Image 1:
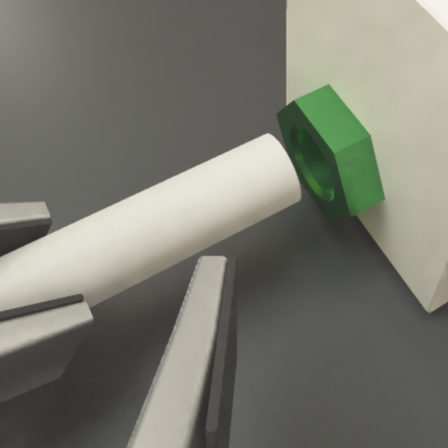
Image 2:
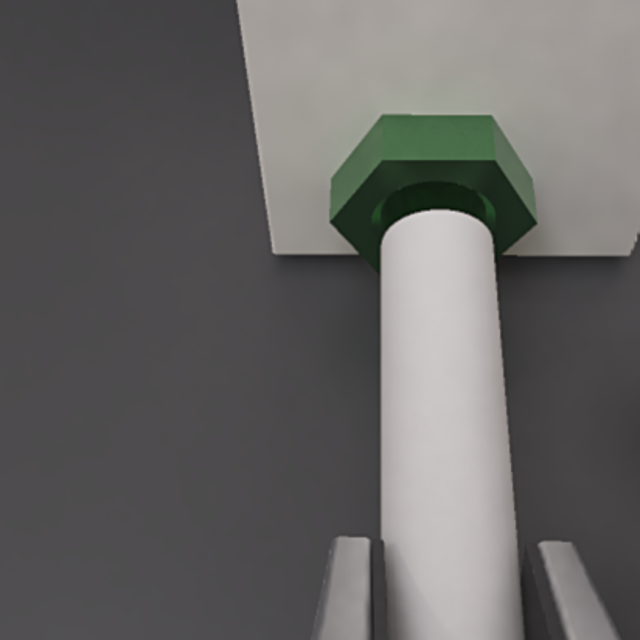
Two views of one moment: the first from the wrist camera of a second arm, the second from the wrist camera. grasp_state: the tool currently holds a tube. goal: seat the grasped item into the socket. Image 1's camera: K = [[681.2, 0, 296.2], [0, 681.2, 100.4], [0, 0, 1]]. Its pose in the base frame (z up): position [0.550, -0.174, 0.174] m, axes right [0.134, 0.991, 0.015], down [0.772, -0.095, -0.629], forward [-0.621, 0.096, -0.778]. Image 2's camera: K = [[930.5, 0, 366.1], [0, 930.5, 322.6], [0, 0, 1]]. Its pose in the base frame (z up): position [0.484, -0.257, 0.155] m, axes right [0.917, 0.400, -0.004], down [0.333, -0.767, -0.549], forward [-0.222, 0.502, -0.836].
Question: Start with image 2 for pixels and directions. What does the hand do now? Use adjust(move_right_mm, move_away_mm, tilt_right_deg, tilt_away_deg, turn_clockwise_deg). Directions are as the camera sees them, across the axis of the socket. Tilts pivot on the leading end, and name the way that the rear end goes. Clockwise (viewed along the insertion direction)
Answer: adjust(-0.5, 4.5, 0, 0, 0)
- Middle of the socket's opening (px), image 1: [311, 162]
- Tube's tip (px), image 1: [282, 167]
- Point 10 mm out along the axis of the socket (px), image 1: [277, 179]
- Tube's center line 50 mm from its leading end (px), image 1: [90, 260]
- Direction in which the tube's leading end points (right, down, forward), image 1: [0.86, -0.39, 0.33]
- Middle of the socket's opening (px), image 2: [433, 222]
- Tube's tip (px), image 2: [436, 246]
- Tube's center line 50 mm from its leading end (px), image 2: [448, 529]
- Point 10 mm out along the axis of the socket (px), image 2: [435, 267]
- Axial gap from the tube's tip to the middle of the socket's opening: 0.0088 m
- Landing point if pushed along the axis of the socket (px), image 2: [435, 206]
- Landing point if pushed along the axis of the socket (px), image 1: [311, 153]
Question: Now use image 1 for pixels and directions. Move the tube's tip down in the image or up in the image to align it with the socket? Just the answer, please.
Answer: Down
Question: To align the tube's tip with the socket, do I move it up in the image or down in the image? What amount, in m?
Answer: Down, 0.0022 m
